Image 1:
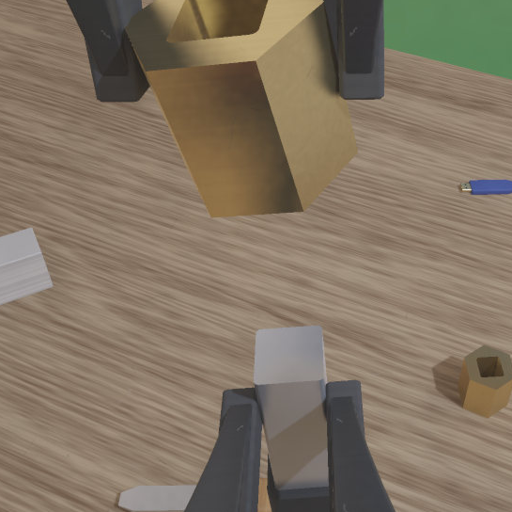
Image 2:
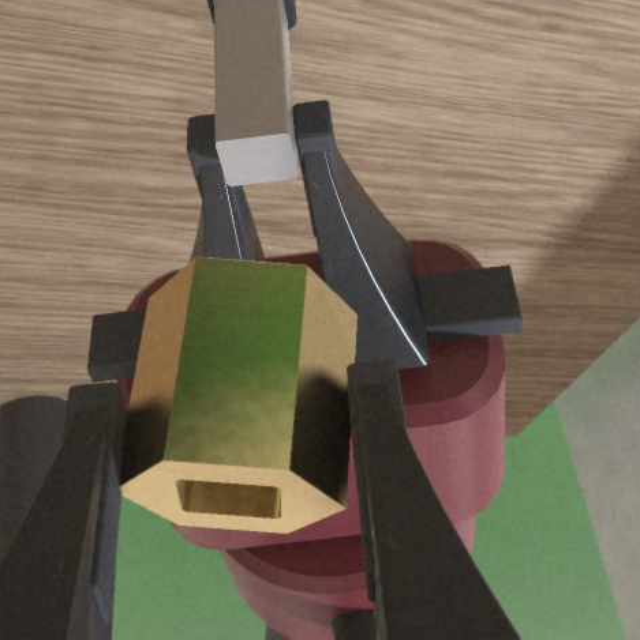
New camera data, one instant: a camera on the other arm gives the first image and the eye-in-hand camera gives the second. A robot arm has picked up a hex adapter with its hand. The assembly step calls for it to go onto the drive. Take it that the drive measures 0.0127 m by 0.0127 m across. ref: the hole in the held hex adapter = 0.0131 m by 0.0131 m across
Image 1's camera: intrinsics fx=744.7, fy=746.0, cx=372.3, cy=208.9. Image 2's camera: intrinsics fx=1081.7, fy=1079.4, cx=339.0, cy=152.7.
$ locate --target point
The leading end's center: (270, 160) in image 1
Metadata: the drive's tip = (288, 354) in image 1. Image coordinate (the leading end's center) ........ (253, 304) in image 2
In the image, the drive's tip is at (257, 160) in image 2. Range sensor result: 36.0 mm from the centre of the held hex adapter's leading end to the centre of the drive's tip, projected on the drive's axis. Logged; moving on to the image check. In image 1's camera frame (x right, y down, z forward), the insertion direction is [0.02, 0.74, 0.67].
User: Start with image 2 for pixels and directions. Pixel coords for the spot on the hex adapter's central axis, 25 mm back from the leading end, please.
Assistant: (232, 477)
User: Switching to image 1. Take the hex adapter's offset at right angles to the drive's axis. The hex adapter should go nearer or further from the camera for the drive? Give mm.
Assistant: Nearer, 12.3 mm.
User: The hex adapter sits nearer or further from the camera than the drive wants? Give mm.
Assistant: Further, 12.3 mm.
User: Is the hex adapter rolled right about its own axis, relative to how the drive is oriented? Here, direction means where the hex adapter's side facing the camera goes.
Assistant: No
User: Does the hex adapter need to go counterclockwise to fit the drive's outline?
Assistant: Yes
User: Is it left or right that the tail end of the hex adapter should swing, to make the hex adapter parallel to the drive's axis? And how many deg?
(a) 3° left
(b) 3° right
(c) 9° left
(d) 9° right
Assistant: d
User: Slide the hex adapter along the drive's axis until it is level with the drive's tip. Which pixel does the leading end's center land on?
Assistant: (290, 303)
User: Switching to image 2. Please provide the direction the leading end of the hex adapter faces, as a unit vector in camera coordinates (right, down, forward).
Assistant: [0.06, -0.81, 0.58]
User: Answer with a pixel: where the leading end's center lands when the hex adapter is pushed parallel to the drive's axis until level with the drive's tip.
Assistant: (246, 114)
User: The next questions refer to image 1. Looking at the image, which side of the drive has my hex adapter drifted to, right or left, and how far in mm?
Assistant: Right, 1.6 mm
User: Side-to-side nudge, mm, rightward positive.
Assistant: -1.6 mm
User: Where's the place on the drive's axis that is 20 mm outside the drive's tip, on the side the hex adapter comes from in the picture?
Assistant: (278, 280)
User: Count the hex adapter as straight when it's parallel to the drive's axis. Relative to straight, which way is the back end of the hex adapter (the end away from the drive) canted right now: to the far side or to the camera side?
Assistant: Camera side
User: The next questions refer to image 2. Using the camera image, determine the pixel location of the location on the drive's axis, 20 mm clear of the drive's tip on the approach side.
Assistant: (261, 257)
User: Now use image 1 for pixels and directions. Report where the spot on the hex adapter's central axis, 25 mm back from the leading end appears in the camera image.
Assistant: (226, 30)
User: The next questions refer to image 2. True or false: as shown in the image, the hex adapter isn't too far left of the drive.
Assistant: False
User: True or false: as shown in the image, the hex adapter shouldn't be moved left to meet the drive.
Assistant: True
